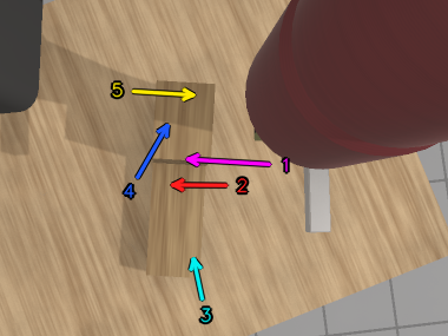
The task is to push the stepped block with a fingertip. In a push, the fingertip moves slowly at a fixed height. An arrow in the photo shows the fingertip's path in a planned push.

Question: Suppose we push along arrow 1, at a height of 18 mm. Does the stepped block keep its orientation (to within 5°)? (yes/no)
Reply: yes
